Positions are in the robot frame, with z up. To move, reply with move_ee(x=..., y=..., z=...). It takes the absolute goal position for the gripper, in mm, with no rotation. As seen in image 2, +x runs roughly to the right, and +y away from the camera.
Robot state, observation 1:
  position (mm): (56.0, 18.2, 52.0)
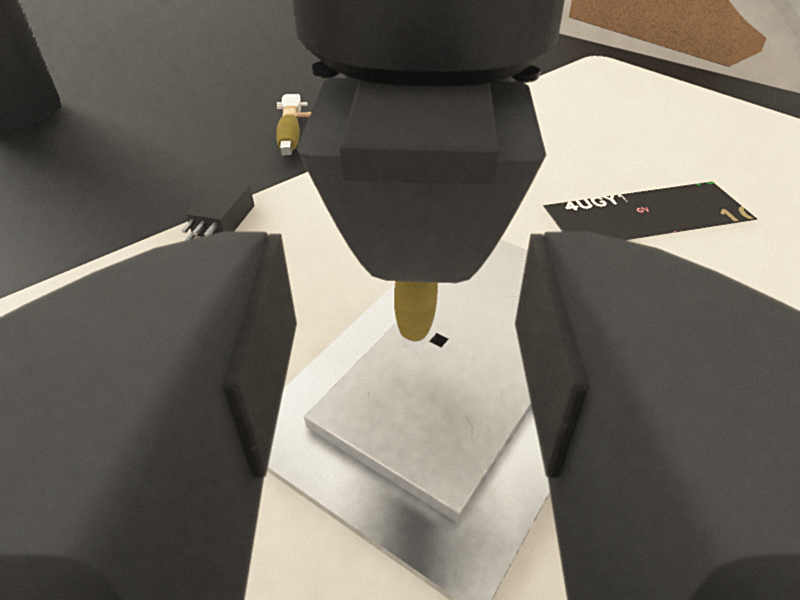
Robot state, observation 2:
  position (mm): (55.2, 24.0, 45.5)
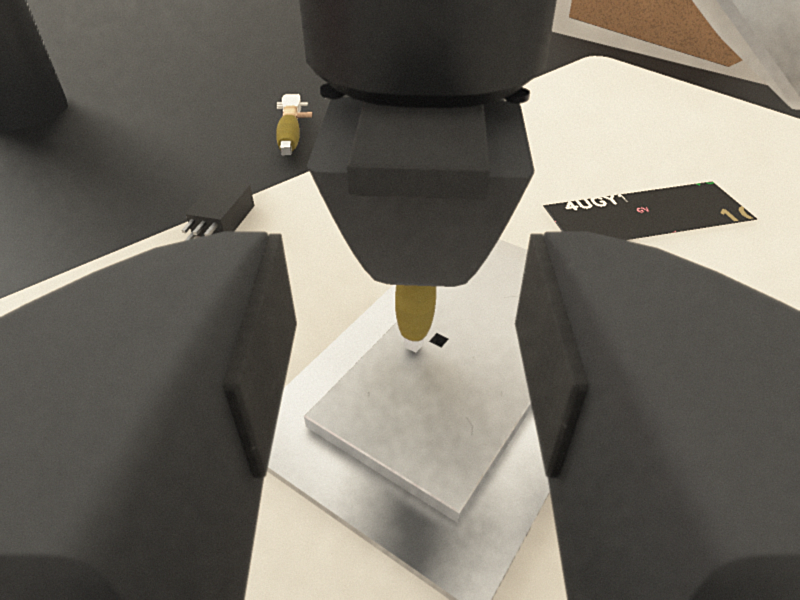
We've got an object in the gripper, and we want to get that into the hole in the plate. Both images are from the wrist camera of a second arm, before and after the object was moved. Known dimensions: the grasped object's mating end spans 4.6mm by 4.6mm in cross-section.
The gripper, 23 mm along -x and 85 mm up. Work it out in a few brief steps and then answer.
Now at (55.2, 24.0, 45.5)
Move by (-23.0, 0.0, 85.0)
x: 55.2 - 23.0 = 32.2
y: 24.0 + 0.0 = 24.0
z: 45.5 + 85.0 = 130.5
=> move_ee(x=32.2, y=24.0, z=130.5)
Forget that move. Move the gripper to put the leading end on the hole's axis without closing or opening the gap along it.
move_ee(x=62.8, y=28.6, z=45.5)
